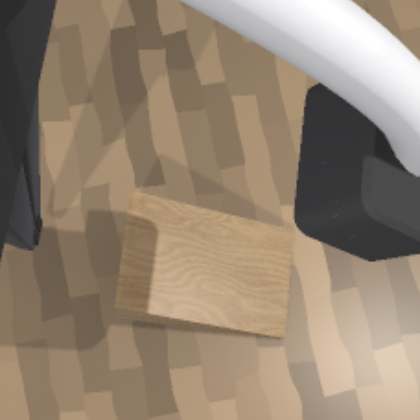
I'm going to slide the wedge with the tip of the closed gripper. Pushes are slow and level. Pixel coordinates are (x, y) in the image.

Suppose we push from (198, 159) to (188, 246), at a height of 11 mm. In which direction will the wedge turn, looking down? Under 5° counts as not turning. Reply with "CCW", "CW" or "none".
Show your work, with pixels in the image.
In the image, it goes mostly down.
The center of mass is at (184, 266).
The push's line passes through the center of mass.
Pushing down, through the center of mass, slides it with almost no turn.
Answer: none
